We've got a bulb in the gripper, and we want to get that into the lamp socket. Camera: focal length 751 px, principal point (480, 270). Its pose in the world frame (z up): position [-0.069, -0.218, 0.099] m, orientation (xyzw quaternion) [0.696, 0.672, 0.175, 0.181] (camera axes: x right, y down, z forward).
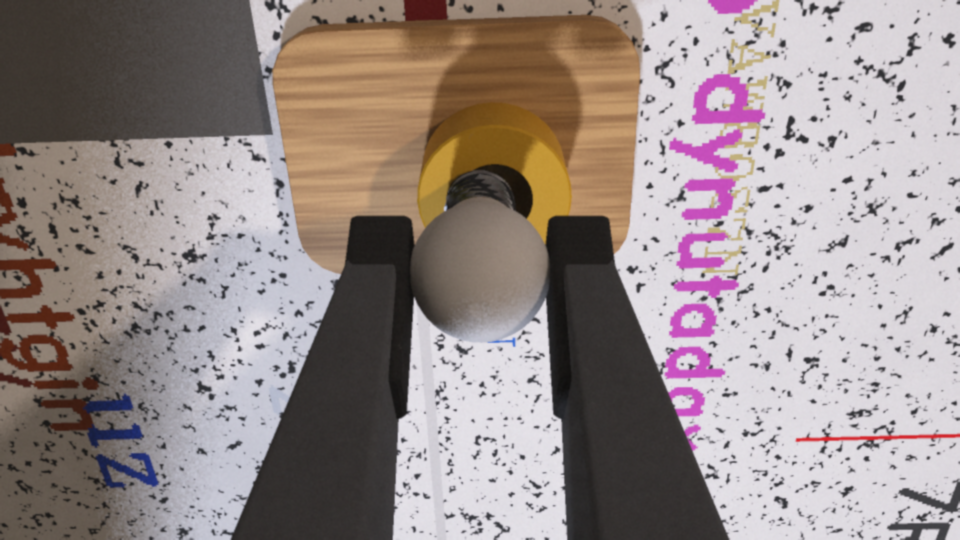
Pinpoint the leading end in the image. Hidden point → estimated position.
(480, 201)
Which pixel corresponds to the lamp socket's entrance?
(494, 200)
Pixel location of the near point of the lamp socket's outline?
(493, 164)
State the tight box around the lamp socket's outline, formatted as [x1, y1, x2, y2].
[455, 164, 532, 235]
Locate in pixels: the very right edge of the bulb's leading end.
(513, 200)
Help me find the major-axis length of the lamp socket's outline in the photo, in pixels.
77 px
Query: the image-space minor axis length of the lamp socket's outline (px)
71 px
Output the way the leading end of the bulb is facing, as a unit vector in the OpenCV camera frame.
[0.00, -0.49, 0.87]
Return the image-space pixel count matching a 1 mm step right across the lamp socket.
5.8
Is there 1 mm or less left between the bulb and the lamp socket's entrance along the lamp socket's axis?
Yes
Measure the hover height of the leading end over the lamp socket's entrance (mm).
0.1 mm
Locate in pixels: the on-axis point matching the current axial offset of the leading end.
(494, 200)
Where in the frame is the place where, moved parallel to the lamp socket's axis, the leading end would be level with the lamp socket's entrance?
(480, 200)
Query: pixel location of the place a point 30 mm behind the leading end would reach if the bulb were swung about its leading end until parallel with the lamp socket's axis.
(480, 290)
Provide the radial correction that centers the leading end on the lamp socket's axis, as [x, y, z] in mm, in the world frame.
[0.0, 2.5, 0.0]
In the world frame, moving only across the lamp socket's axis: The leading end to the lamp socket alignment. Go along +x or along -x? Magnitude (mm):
0.0 mm
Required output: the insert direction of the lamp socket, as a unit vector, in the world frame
[0.00, 0.00, -1.00]
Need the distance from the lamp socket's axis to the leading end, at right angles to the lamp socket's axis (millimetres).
2.5 mm
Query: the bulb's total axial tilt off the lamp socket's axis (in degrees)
0 degrees
